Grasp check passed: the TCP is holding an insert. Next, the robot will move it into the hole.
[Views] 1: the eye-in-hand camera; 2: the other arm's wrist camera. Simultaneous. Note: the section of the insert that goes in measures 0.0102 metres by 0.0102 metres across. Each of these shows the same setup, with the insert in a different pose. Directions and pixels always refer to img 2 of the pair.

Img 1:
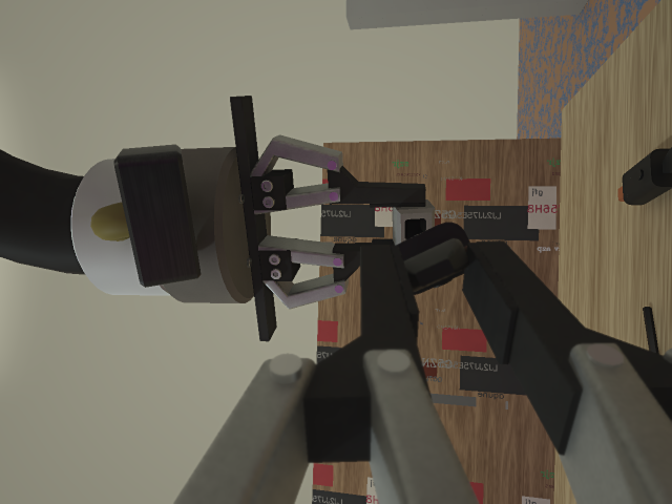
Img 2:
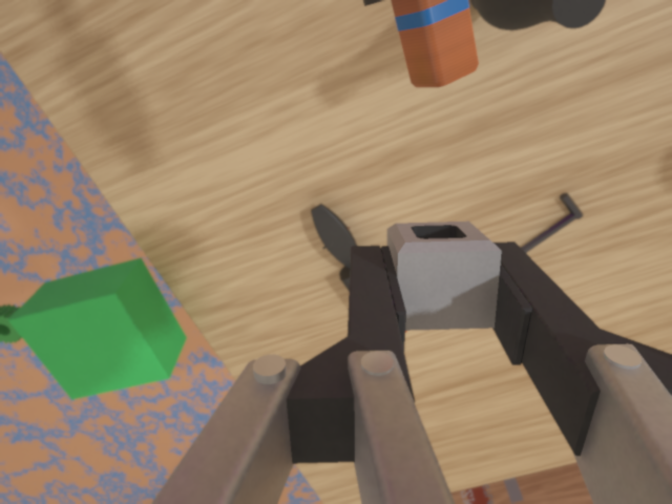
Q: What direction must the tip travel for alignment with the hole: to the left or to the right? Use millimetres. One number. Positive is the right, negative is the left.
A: 0
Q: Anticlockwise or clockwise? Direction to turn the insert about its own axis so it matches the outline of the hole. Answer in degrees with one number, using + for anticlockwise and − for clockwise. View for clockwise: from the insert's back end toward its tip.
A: -25
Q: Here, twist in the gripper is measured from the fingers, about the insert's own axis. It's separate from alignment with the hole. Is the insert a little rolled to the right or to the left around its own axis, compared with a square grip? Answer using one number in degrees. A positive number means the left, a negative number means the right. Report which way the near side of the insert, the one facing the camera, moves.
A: -24
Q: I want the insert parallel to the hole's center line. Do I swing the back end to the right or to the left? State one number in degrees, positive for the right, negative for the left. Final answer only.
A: 14
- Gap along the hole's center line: 31 mm

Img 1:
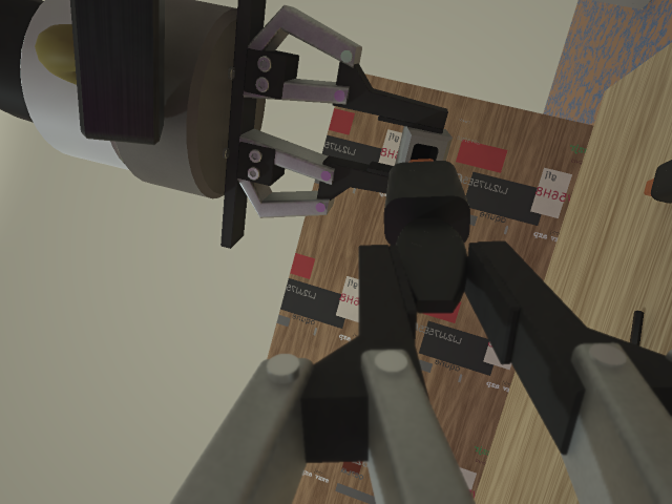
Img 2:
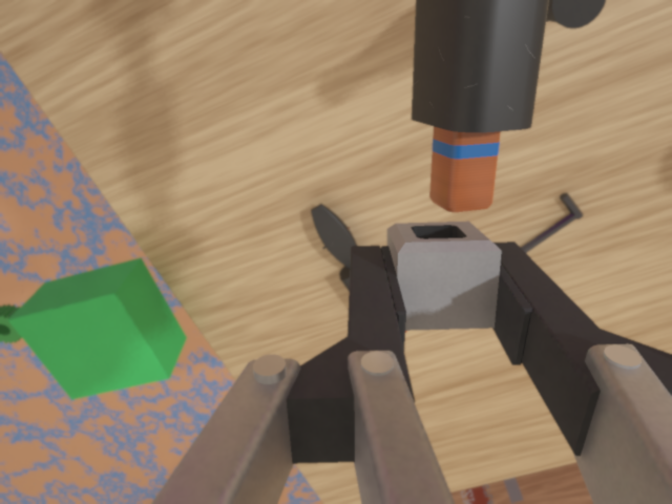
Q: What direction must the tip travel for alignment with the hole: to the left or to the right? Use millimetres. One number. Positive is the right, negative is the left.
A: -4
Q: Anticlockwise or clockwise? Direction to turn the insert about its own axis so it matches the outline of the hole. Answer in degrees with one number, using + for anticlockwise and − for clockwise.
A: -15
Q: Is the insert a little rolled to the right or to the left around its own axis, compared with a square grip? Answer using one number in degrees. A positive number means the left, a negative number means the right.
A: -3
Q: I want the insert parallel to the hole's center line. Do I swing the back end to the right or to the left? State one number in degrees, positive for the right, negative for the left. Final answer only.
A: -1
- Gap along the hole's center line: 6 mm

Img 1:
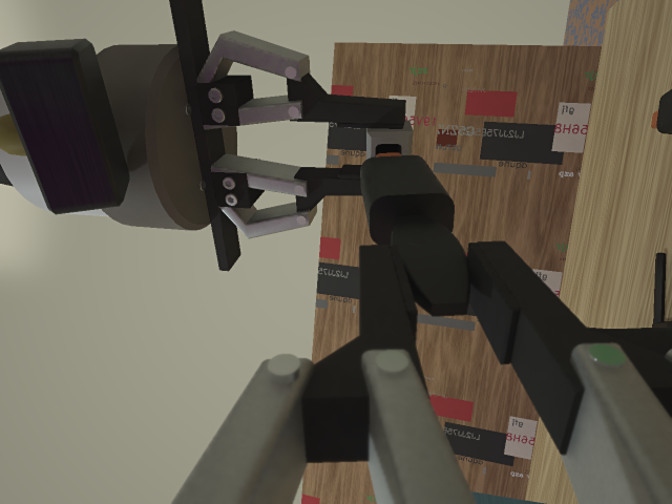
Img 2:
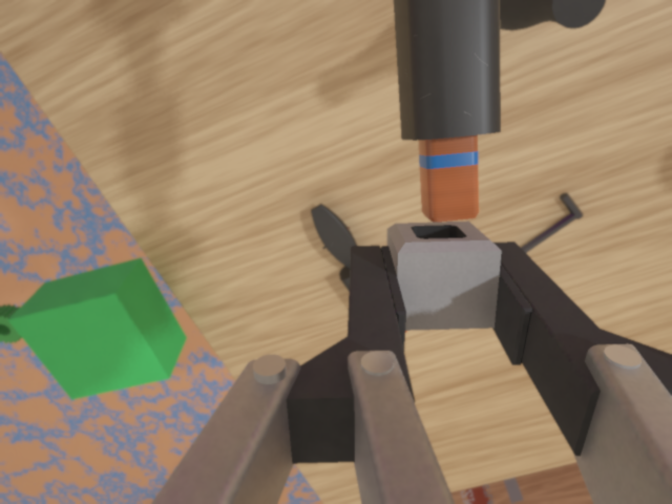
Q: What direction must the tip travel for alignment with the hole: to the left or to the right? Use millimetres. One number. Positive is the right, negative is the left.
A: -2
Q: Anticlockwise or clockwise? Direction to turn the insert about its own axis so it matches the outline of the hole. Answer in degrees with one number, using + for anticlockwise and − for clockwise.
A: -1
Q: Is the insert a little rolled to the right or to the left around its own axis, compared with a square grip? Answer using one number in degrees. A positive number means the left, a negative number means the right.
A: -1
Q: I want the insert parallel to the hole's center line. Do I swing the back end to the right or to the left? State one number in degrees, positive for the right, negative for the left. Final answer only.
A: 5
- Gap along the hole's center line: 3 mm

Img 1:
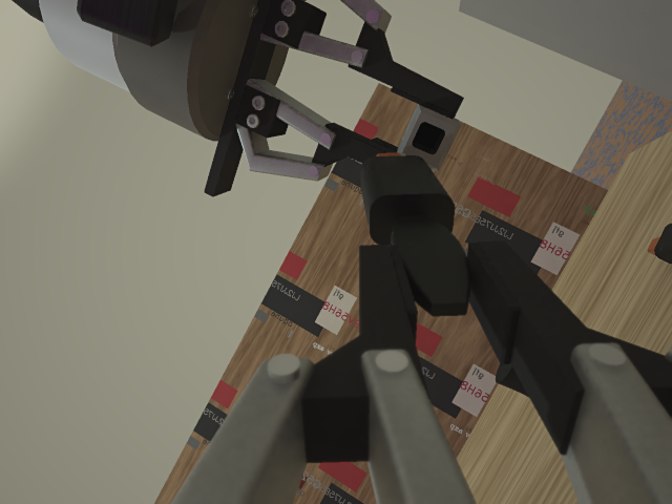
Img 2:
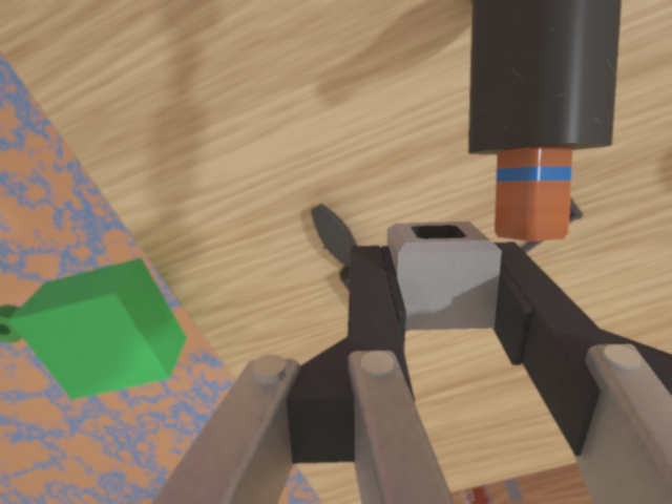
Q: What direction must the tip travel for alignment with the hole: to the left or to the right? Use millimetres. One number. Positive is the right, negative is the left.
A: -18
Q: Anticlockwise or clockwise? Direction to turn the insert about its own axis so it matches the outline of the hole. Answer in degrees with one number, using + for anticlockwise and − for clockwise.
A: -23
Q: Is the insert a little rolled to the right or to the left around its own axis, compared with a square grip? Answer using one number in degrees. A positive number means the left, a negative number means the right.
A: 0
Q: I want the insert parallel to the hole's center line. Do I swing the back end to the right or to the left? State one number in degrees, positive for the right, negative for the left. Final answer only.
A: 3
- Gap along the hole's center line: 1 mm

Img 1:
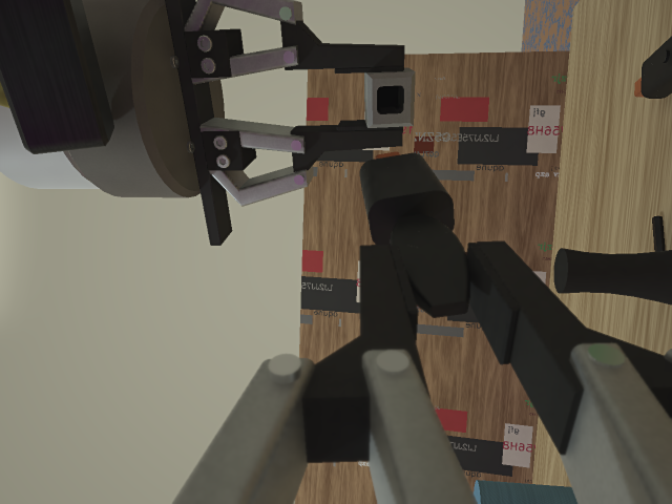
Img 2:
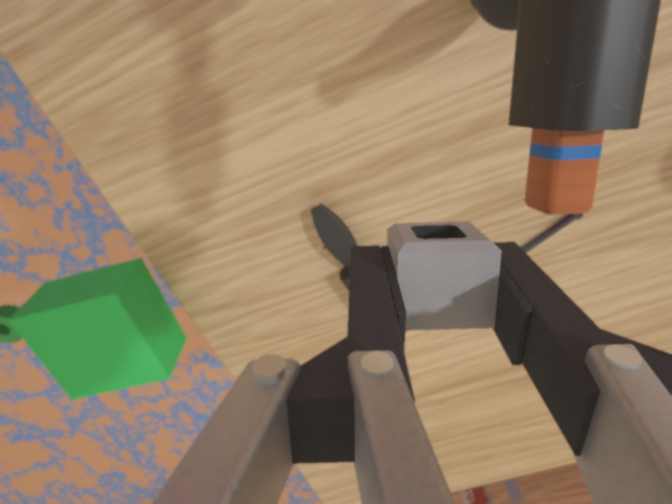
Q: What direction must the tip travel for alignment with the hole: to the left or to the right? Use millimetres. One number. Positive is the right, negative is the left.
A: -23
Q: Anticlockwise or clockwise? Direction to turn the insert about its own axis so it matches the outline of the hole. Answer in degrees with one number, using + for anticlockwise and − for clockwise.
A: -7
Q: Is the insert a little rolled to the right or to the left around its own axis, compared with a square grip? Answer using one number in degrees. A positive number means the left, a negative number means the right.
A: -8
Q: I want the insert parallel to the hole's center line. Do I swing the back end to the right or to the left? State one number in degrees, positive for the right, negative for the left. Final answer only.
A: 0
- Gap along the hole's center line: 5 mm

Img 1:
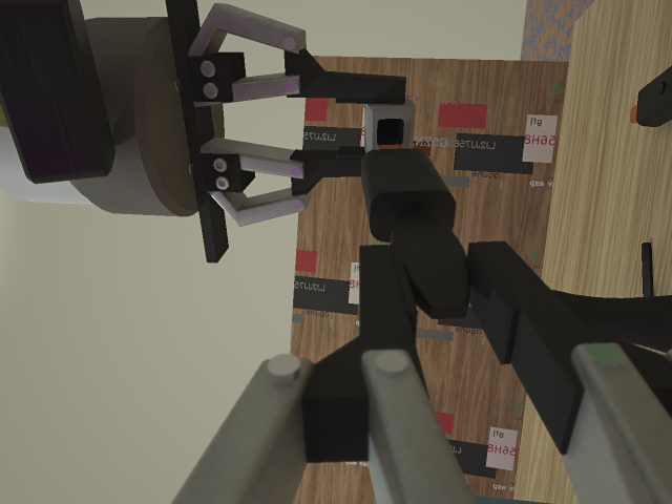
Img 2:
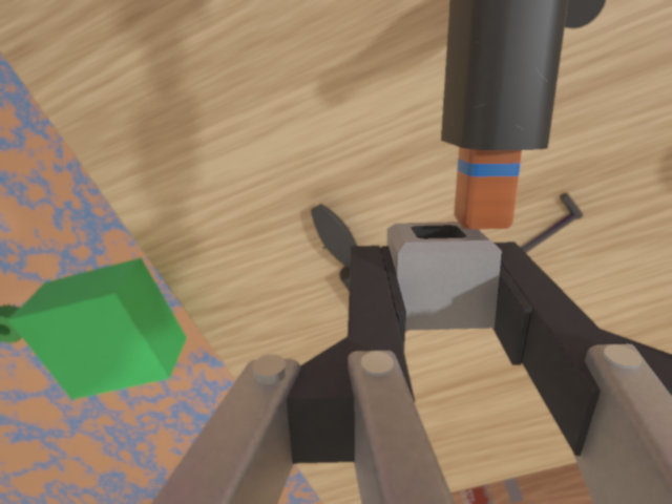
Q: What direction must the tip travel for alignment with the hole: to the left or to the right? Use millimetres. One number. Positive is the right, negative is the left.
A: -9
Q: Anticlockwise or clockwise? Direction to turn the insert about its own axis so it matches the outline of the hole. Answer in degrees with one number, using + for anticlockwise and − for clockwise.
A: -1
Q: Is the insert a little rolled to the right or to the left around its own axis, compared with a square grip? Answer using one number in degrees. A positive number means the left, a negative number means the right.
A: 0
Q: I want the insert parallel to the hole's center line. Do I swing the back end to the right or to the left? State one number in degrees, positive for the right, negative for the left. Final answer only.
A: -1
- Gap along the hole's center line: 2 mm
